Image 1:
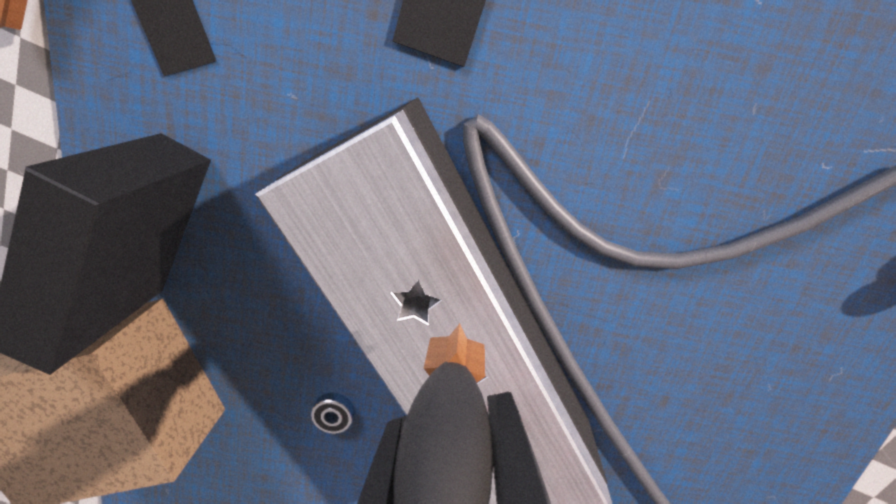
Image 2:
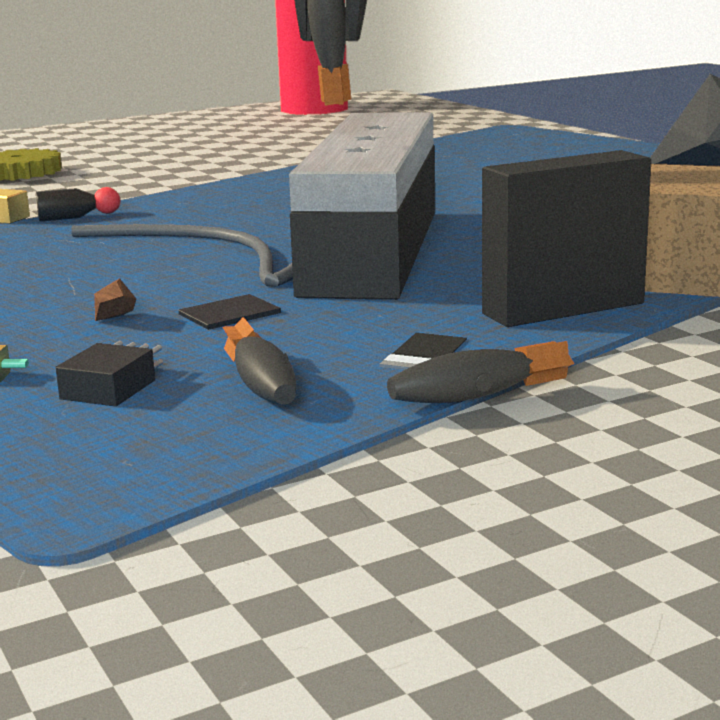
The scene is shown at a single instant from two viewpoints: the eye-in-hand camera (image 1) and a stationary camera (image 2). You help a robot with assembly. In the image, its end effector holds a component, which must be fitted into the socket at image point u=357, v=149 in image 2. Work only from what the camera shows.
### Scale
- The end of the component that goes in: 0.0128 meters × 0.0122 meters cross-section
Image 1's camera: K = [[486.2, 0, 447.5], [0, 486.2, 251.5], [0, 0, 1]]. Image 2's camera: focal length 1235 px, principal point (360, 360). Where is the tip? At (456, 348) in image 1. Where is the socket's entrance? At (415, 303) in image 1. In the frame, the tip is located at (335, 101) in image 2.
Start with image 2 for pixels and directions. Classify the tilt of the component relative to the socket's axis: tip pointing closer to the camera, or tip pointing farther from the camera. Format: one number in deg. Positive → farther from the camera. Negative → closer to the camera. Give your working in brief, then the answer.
If it were straight, the component would be seen about 82° from end-on
It's seen about 77° from end-on
Its back end leans 82 - 77 = 5° closer to the camera, so its tip points farther from the camera
So: +5
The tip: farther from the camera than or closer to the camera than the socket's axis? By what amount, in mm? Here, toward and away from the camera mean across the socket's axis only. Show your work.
Image 2: tip at (335, 101), socket at (357, 149)
Image 1: tip at (456, 348), socket at (415, 303)
Let g be the gap along the axis, d the offset away from image 2's camera, and s the offset to the right in image 2
s ≈ -8.5 mm
In image 2 it looks 20.0 mm out along the axis: 0.98 g + 0.18 d = 20.0
In image 1 it looks 11.9 mm across the axis (right is positive): 0.78 d - 0.62 s = 11.9
Solving: g = 18.8 mm, d = 8.5 mm
So: 8.5 mm farther
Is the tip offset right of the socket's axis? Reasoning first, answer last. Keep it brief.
Tip at (335, 101), socket at (357, 149)
Gap along the axis ≈ 18.8 mm
Pushed straight in, it lands at (337, 146)
Its miss has a component of 20.3 px left
Scale that way ≈ 2.38 px/mm
Offset = 20.3 / 2.38 = 8.5 mm
So: No
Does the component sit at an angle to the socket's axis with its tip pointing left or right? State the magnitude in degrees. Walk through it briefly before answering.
Tip at (335, 101)
30 mm back along its center line: (328, 29)
If it were straight, that would be at (333, 27)
The difference has a component of 4.5 px left
At about 2.45 px/mm, that's 4.5 / 2.45 = 1.8 mm
Its back end leans asin(1.8 / 30) = 3° that way, so its tip points right
So: 3° right
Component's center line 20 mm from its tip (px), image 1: (451, 394)
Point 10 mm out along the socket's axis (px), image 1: (410, 322)
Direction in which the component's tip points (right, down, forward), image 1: [0.06, -0.27, 0.96]
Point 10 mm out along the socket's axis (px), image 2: (357, 125)
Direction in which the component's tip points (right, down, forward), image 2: [0.09, 0.90, 0.43]
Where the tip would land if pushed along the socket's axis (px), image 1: (459, 309)
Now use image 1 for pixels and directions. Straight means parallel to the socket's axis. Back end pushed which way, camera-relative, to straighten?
Away from the camera.
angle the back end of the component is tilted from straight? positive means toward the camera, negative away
+6°
